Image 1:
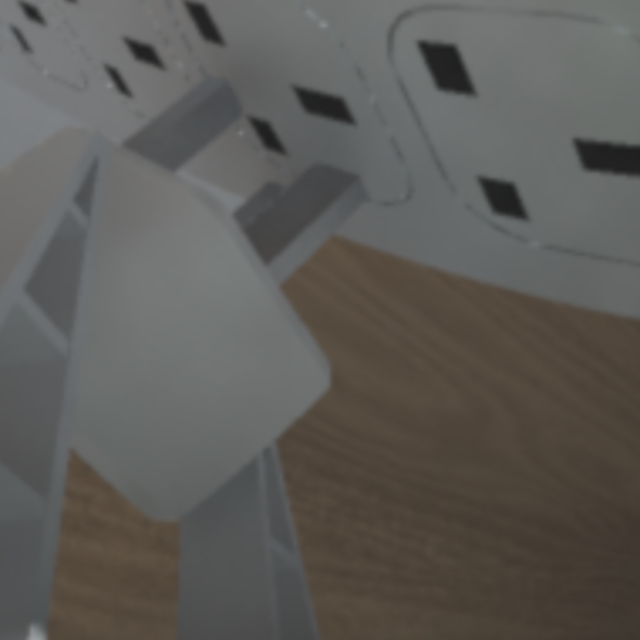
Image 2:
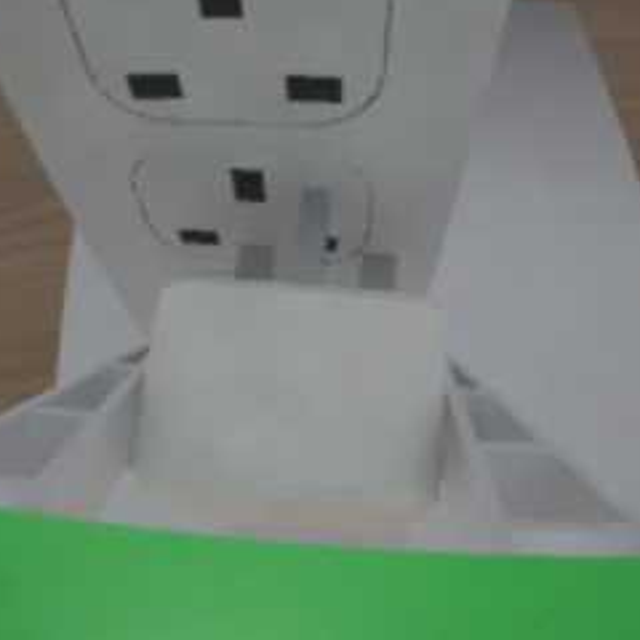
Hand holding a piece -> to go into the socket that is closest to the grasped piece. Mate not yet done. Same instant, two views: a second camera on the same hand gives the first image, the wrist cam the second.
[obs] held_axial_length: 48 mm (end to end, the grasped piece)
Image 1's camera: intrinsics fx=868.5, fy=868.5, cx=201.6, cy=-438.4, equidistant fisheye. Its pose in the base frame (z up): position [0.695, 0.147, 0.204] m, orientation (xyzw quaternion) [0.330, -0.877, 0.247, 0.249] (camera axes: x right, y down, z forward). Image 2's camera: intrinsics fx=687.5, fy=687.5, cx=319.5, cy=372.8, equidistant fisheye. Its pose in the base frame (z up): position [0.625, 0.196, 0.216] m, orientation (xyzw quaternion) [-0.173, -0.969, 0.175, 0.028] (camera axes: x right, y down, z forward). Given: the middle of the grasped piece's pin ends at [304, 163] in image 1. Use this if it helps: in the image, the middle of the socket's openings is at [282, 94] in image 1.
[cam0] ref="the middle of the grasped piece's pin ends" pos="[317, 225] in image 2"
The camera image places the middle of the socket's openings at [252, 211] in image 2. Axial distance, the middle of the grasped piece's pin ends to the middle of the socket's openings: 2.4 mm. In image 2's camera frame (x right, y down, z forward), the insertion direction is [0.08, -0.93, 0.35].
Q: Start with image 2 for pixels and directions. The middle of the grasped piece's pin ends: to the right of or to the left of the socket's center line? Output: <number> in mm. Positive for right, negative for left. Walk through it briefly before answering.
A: Leading end at [317, 225], socket at [252, 211]
Gap along the axis ≈ 2.4 mm
Pushed straight in, it lands at [318, 214]
Its miss has a component of 65.8 px right
Scale that way ≈ 5.84 px/mm
Offset = 65.8 / 5.84 = 11.3 mm
Answer: 11.3

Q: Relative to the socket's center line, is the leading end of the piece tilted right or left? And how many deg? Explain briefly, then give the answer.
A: Leading end at [317, 225]
30 mm back along its center line: [298, 395]
If it were straight, that would be at [301, 394]
The difference has a component of 3.3 px left
At about 6.59 px/mm, that's 3.3 / 6.59 = 0.5 mm
Its rear end leans asin(0.5 / 30) = 1° that way, so its leading end points right
Answer: right, 1 deg

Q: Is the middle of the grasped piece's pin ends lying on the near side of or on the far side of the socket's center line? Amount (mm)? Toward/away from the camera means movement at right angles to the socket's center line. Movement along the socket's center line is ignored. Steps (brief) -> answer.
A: Image 2: leading end at [317, 225], socket at [252, 211]
Image 1: leading end at [304, 163], socket at [282, 94]
Let g be the gap along the axis, d the offset away from image 2's camera, and s the offset to the right in image 2
s ≈ 11.3 mm
In image 2 it looks 0.8 mm out along the axis: 0.84 g + 0.55 d - 0.03 s = 0.8
In image 1 it looks 9.1 mm across the axis (right is positive): -0.7 d + 0.71 s = 9.1
Solving: g = 2.4 mm, d = -1.5 mm
Answer: near side, 1.5 mm
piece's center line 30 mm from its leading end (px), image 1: [137, 307]
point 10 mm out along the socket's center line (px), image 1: [230, 143]
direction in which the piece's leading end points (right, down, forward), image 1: [0.71, -0.30, 0.64]
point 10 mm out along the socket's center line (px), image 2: [245, 261]
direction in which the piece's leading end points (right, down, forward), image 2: [0.10, -0.94, 0.33]
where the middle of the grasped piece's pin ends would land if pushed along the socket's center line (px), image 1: [315, 152]

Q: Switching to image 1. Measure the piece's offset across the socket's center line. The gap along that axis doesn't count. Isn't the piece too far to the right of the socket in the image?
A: Yes

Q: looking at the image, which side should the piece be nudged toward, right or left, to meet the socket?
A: left
